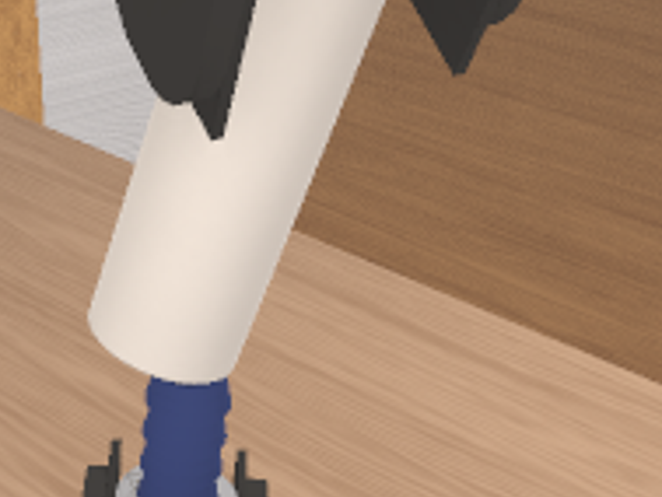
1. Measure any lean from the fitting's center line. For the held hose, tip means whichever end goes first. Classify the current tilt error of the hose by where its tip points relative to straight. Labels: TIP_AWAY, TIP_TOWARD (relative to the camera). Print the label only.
TIP_TOWARD

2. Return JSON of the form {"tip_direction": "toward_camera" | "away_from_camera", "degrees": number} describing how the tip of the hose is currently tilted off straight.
{"tip_direction": "toward_camera", "degrees": 7}

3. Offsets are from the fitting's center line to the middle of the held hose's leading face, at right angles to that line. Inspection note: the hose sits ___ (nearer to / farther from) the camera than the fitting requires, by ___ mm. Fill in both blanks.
Nearer to, 1 mm

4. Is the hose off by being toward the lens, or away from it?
Toward the lens, 1 mm.

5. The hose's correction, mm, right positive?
3 mm

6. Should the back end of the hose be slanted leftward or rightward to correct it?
It should be slanted leftward.

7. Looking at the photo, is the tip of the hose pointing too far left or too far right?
It's pointing too far left.

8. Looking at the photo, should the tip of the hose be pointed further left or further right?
It should be pointed further right.
